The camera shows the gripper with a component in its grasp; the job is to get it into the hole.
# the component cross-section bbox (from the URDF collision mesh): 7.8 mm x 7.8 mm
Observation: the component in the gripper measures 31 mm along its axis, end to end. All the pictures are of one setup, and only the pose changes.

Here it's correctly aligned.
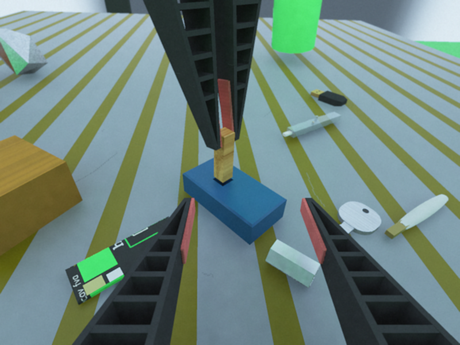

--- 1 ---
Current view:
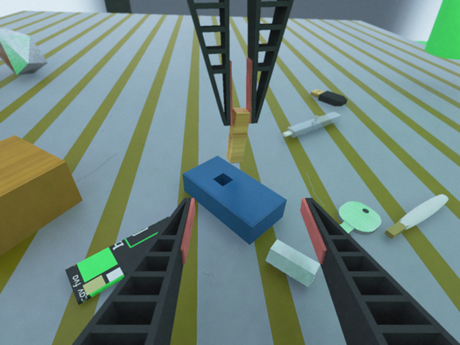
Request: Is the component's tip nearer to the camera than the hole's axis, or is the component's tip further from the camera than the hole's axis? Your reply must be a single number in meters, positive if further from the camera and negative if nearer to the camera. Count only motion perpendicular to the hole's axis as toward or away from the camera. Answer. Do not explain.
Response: 0.007
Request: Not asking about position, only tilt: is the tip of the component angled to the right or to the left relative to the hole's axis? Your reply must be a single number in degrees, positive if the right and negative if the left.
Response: -4
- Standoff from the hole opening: 0.010 m

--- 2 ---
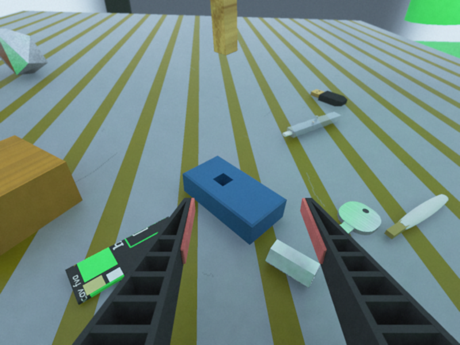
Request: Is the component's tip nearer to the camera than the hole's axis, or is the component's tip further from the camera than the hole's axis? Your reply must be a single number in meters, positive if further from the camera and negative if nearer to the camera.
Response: 0.011
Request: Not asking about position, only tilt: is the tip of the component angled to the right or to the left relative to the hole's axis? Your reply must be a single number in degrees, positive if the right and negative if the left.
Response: 4
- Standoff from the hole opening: 0.069 m

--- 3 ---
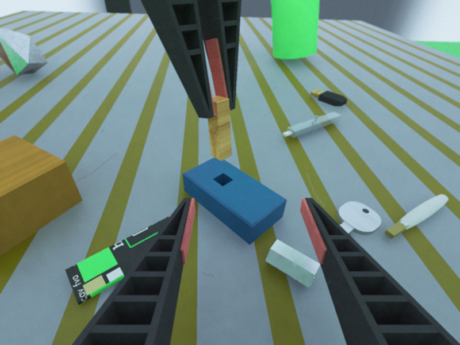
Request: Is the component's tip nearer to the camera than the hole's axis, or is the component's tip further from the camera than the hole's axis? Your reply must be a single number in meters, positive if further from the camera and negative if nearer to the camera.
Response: -0.006
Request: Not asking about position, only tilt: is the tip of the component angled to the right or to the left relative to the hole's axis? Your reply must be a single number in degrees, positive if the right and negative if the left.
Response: 5
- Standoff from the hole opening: 0.021 m

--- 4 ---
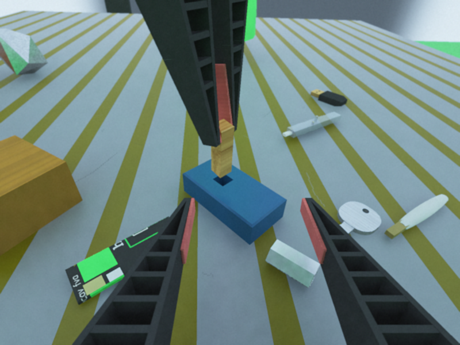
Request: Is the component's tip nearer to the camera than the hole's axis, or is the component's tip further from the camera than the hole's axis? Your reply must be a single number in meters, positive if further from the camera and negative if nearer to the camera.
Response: -0.008
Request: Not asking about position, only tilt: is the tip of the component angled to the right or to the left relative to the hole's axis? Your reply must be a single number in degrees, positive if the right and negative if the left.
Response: 0
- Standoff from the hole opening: 0.012 m

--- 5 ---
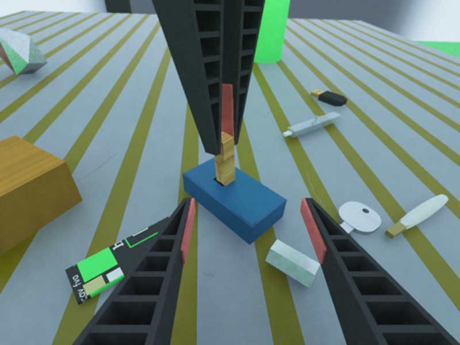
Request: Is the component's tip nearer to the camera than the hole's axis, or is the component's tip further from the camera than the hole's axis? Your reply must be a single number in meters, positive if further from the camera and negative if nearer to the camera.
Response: -0.001
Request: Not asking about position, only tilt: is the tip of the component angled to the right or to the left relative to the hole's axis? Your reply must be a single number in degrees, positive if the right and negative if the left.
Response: 4
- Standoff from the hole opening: 0.001 m

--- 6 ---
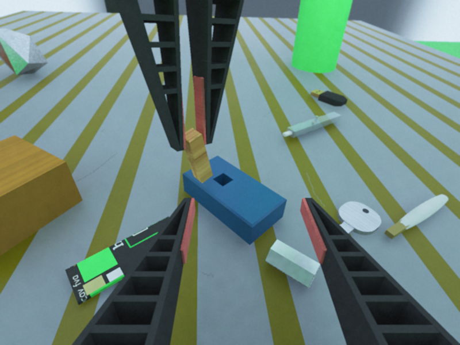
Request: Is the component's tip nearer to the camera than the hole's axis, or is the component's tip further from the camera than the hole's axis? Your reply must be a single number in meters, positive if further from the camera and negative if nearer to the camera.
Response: -0.004
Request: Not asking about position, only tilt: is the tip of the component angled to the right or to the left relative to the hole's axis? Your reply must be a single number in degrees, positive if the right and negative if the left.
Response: 10
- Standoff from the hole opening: 0.006 m

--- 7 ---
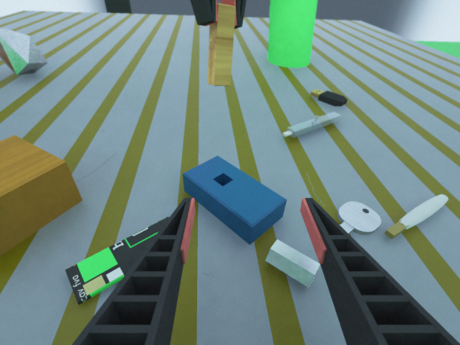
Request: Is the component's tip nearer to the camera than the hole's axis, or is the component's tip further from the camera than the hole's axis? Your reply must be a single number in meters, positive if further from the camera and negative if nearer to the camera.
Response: -0.002
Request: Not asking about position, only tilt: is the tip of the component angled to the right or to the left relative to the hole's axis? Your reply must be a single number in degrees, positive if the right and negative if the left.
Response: -2
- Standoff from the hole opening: 0.058 m
